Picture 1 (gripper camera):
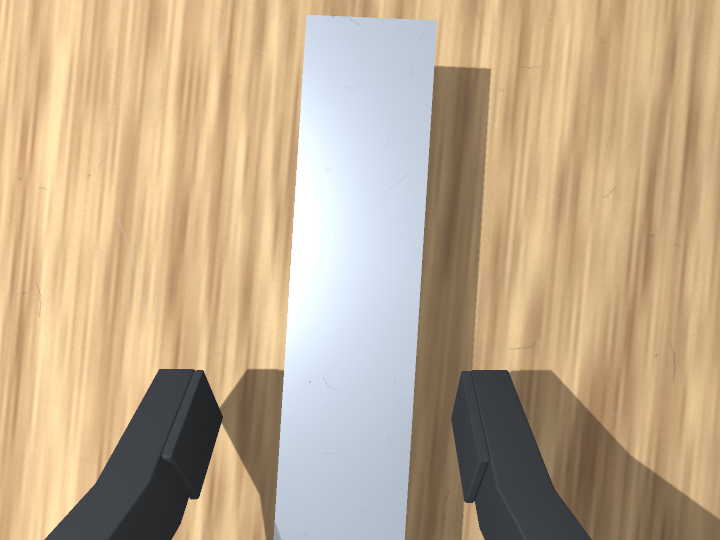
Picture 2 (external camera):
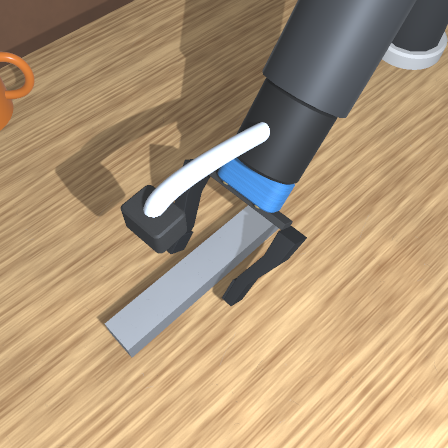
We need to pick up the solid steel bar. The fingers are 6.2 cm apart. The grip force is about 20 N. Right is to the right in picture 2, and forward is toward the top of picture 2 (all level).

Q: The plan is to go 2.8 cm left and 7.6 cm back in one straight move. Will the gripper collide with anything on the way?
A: Yes.
